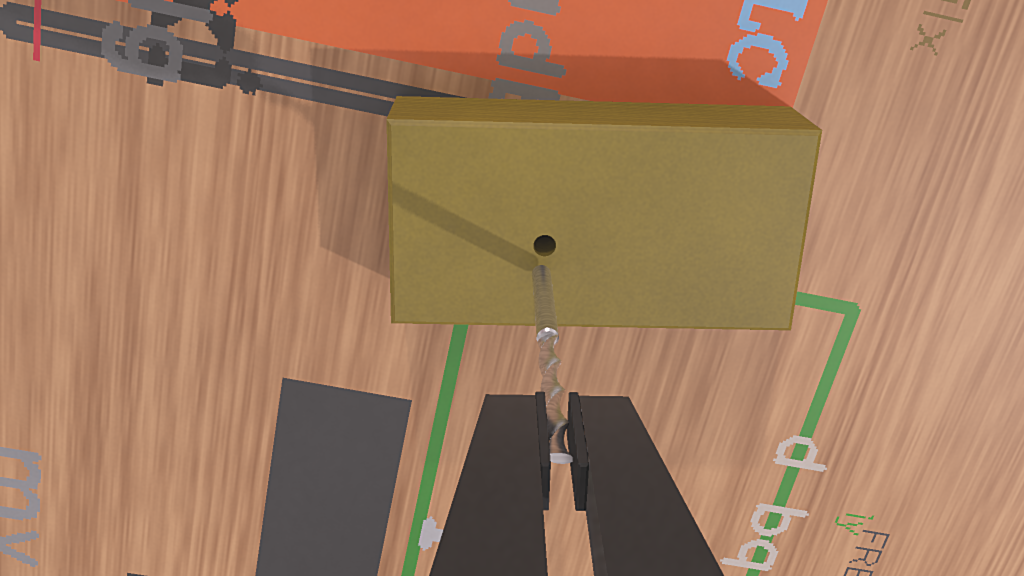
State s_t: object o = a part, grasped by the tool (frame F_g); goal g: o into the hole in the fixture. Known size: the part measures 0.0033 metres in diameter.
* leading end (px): (541,273)
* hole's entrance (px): (544,245)
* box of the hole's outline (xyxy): [533, 234, 556, 256]
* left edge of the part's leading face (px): (531,274)
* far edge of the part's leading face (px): (542,281)
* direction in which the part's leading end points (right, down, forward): [-0.02, -0.38, 0.92]
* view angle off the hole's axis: 20.7 degrees
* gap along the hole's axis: 2 mm
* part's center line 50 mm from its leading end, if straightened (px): (560,423)
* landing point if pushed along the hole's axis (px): (540,268)
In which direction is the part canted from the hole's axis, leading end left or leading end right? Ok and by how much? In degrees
right, 0.5 degrees
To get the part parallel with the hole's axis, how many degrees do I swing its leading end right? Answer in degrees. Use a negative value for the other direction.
-0.5
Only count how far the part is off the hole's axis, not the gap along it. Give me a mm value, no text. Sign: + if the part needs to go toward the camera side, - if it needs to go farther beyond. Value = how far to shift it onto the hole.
4
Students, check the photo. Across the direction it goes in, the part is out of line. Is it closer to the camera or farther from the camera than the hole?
Farther
